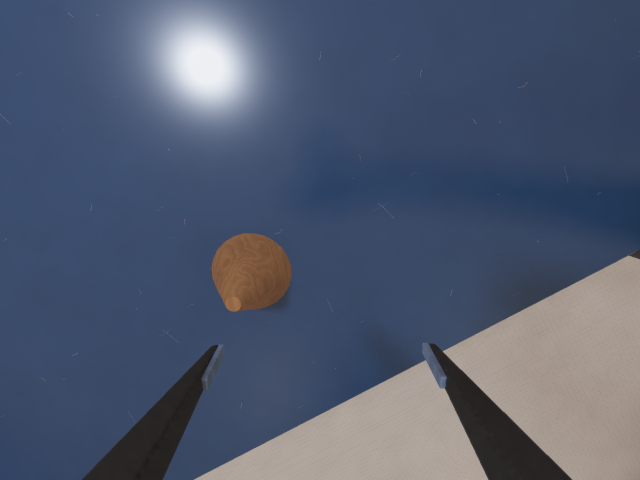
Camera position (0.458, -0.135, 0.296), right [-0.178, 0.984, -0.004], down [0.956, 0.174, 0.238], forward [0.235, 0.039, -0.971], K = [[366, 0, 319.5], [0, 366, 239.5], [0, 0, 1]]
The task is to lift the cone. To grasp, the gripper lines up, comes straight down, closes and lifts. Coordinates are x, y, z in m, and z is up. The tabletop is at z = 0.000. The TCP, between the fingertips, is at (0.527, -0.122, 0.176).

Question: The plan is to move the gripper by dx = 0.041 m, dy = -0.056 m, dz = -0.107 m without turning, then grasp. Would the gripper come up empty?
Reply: Yes
